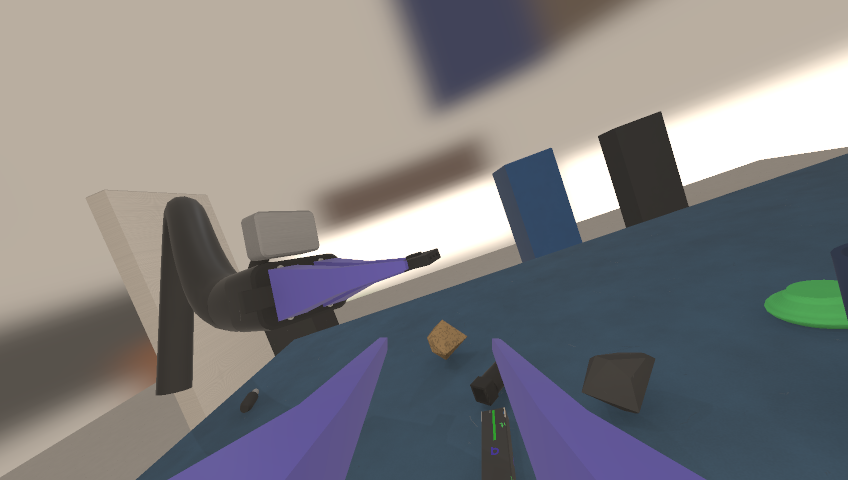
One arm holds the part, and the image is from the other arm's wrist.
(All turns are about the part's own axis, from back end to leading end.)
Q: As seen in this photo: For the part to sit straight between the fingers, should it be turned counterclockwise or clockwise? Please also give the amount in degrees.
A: Clockwise, 11°
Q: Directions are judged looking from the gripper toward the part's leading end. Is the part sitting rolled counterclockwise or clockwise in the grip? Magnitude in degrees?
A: Clockwise, 11°
